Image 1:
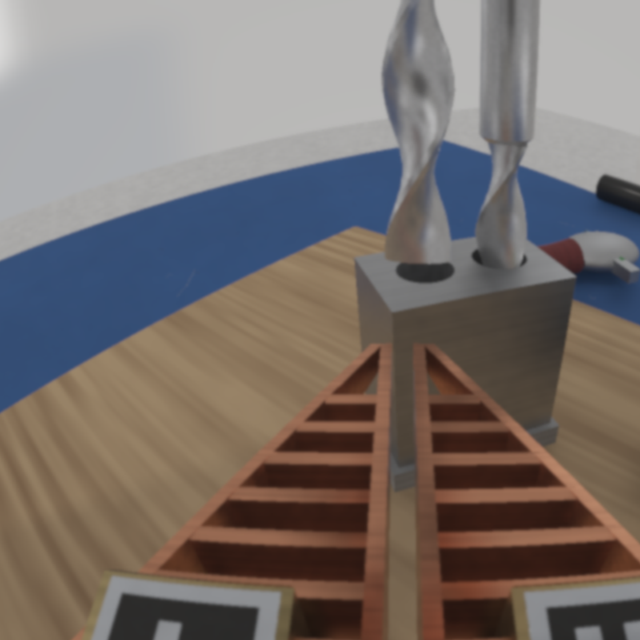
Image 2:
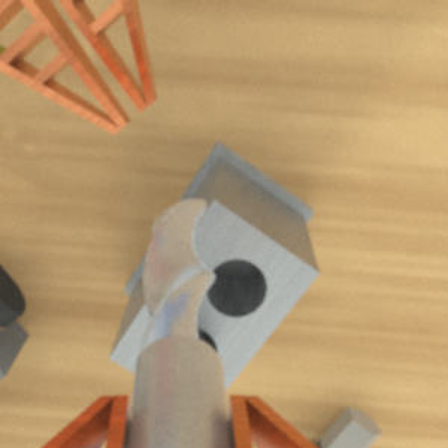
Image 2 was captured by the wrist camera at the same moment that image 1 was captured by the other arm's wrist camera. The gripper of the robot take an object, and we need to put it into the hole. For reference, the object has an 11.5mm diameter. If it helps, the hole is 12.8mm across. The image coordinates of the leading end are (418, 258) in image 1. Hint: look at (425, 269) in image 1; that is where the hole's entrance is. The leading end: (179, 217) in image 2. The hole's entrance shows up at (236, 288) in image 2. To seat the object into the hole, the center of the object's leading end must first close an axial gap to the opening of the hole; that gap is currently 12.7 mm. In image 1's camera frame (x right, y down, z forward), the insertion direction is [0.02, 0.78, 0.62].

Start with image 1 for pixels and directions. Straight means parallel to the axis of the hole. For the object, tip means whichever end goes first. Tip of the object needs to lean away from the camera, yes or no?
Yes
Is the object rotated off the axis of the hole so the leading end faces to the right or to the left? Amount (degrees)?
left, 1 degree
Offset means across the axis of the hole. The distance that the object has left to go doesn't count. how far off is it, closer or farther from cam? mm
closer, 21.3 mm
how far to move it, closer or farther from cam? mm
farther, 21.3 mm
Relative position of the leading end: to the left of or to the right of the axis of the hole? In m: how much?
left, 0.0013 m
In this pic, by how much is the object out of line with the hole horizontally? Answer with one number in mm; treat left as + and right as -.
+1.3 mm
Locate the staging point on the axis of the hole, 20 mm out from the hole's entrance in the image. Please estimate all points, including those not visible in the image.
(424, 180)
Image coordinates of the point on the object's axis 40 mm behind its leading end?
(417, 19)
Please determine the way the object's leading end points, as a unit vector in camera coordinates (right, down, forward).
[0.01, 0.86, 0.51]
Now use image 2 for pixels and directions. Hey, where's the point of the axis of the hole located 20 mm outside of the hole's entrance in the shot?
(236, 327)
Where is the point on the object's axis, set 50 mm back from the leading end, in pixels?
(179, 370)
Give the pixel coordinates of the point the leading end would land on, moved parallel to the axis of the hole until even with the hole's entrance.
(183, 199)
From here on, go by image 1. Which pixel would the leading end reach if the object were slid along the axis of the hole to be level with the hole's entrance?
(418, 321)
